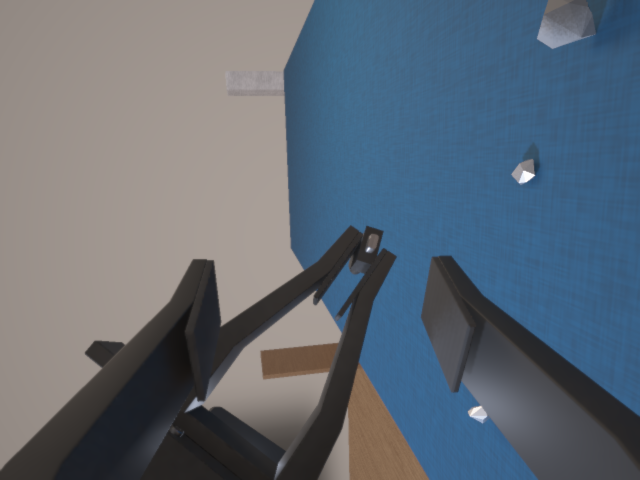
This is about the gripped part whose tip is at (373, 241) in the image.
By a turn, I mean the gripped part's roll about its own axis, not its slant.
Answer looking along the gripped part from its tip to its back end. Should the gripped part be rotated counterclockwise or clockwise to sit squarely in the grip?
clockwise
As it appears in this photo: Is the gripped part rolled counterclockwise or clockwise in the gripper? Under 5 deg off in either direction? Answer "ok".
counterclockwise
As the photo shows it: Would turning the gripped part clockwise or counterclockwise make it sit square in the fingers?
clockwise
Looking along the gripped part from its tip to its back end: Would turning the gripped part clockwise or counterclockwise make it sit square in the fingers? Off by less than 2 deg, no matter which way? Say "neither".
clockwise
